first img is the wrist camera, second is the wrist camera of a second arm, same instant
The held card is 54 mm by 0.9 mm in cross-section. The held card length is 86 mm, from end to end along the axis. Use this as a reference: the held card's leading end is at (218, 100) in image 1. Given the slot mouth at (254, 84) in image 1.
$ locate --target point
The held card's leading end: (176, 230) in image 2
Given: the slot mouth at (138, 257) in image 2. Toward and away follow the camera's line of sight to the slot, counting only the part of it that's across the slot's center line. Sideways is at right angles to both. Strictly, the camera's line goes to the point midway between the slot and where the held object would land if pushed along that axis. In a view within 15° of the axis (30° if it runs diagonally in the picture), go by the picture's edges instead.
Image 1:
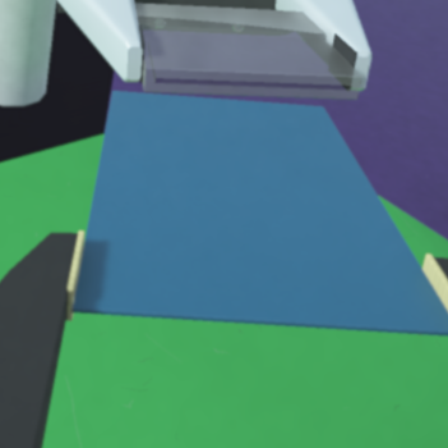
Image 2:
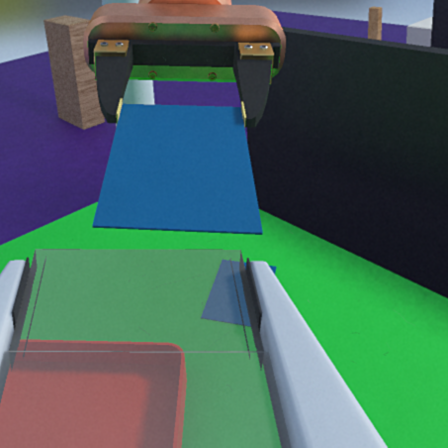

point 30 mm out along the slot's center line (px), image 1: (280, 129)
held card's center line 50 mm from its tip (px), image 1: (239, 195)
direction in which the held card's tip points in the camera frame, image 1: [-0.01, -0.38, 0.92]
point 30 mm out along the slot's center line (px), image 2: (139, 196)
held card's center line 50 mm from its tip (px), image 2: (179, 147)
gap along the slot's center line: 12 mm
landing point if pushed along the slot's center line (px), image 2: (178, 258)
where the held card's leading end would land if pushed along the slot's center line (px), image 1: (211, 83)
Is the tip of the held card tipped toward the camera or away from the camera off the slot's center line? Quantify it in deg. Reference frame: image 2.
0 degrees
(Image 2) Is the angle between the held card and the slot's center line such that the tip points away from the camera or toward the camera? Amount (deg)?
0 degrees
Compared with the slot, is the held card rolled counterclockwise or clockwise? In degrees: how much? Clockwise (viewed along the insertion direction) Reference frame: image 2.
clockwise, 1 degree
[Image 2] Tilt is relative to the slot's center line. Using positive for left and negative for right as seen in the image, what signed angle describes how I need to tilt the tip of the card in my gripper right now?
-4°
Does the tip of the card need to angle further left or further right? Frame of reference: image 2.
Further right
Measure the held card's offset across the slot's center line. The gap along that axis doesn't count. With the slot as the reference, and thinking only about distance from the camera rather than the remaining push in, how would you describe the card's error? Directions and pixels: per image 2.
Further from the camera than the target
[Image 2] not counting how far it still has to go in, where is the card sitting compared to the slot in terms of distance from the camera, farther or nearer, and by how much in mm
farther, 1 mm
